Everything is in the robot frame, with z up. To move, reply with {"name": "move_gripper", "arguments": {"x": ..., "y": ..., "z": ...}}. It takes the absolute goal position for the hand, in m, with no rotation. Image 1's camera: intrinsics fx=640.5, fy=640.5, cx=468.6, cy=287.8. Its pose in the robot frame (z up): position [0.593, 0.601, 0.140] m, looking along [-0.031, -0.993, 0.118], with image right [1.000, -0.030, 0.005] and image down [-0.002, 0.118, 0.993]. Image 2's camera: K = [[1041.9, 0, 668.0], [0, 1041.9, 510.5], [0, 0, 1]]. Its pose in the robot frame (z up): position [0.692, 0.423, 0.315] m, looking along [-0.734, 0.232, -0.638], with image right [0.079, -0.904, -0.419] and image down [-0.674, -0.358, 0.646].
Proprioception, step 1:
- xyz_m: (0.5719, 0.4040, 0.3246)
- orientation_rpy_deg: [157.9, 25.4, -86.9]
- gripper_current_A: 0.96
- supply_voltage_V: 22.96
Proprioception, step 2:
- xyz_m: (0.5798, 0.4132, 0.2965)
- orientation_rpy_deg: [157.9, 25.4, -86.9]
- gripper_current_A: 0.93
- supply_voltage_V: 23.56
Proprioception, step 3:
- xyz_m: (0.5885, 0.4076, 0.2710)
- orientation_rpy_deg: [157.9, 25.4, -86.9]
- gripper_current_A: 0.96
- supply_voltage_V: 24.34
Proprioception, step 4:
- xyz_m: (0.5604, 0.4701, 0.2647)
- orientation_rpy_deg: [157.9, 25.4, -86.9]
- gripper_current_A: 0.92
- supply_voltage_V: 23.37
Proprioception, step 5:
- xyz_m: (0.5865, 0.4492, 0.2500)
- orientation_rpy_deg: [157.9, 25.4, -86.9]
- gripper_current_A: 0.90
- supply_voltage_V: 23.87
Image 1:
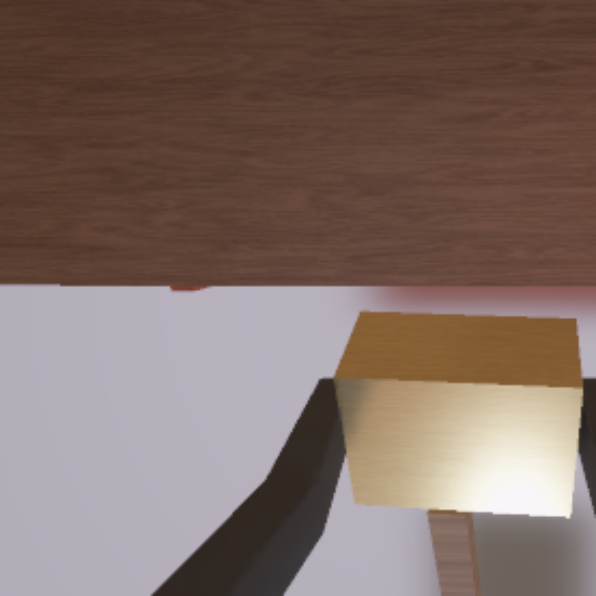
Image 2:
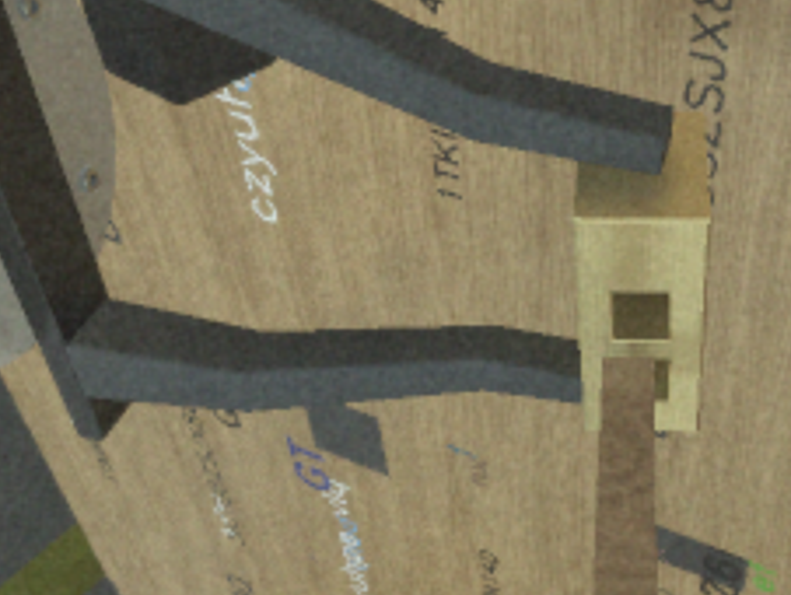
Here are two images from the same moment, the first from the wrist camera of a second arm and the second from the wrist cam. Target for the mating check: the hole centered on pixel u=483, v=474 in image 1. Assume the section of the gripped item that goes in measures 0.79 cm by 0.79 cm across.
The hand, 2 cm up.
{"name": "move_gripper", "arguments": {"x": 0.5865, "y": 0.4492, "z": 0.2700}}
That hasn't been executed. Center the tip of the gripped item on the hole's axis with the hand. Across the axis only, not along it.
{"name": "move_gripper", "arguments": {"x": 0.5939, "y": 0.4477, "z": 0.2493}}
